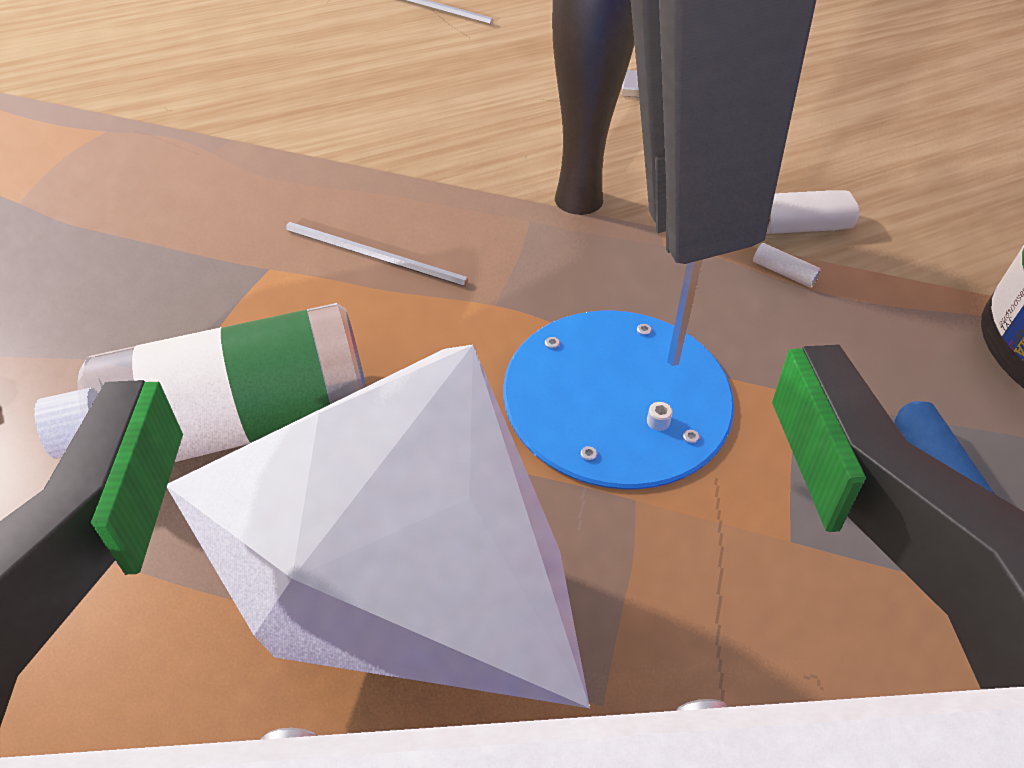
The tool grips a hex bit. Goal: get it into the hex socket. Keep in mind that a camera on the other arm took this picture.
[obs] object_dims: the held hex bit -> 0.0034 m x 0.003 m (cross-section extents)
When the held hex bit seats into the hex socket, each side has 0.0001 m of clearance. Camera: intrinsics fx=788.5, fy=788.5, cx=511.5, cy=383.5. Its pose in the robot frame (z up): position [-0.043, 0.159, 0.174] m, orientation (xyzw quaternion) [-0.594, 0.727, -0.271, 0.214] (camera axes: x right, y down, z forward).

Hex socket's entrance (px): (661, 410)
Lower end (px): (673, 360)
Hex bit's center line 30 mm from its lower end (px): (689, 289)
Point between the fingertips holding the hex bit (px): (704, 231)
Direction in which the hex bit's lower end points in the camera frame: [0.06, 0.50, 0.87]
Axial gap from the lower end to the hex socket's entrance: 20.4 mm
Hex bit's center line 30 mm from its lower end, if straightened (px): (696, 270)
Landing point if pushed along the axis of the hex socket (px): (660, 411)
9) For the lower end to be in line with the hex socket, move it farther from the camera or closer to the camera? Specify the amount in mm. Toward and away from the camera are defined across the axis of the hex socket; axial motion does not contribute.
Farther, 0.6 mm
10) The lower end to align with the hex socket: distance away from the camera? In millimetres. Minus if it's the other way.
+0.6
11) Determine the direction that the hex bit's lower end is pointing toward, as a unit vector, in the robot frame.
[0.16, -0.11, -0.98]
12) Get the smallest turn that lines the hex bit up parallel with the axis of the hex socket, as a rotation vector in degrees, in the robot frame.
[6, 9, 0]
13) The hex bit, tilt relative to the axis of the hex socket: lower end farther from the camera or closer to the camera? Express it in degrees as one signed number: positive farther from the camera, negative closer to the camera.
+11.3
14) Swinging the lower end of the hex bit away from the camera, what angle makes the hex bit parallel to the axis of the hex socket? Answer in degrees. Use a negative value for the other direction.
-11.3
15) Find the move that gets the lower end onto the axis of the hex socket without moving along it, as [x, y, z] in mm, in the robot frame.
[0.5, -0.2, 0.0]
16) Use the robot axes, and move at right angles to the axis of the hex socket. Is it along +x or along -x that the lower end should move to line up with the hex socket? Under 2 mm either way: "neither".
neither
